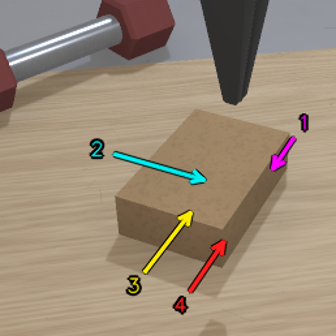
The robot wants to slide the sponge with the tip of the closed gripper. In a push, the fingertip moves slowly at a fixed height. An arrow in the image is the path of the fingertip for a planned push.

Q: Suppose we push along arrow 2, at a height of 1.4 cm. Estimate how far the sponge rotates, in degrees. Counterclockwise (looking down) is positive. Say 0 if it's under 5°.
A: 0
